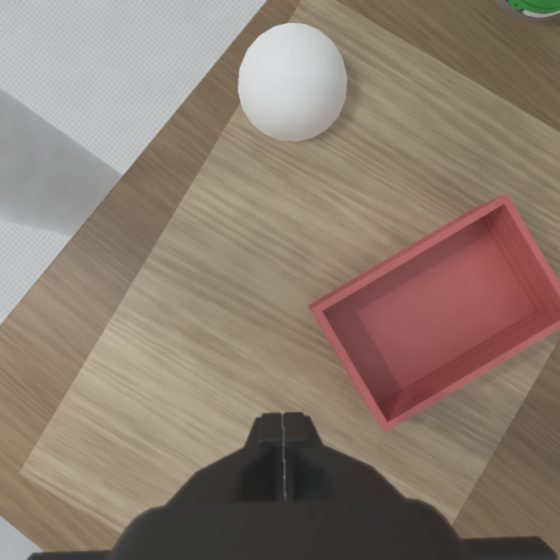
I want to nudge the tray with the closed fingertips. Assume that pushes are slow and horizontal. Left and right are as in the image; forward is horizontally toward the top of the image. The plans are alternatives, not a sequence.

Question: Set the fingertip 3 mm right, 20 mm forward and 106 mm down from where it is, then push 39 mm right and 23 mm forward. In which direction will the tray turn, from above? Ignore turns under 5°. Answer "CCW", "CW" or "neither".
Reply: CW

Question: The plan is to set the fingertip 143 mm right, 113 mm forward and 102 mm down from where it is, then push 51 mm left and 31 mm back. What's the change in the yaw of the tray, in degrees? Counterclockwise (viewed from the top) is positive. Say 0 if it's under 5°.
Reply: 21

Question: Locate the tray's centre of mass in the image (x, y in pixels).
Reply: (431, 310)

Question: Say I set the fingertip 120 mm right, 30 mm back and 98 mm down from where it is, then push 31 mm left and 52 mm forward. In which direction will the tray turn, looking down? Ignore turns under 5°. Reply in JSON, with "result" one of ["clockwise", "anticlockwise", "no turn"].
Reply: {"result": "clockwise"}

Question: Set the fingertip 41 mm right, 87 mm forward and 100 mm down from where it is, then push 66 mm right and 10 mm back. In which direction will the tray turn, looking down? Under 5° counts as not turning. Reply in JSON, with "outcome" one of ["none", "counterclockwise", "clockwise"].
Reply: {"outcome": "clockwise"}

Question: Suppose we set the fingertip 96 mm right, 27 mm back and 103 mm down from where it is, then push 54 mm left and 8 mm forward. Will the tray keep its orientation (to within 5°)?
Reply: No

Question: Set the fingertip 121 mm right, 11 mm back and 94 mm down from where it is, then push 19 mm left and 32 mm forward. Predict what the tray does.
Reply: It slides along with almost no turn.

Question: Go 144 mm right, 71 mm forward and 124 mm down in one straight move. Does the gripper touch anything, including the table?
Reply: Yes

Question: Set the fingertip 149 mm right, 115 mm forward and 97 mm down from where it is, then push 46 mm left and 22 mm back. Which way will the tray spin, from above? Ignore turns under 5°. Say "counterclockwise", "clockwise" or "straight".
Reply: counterclockwise
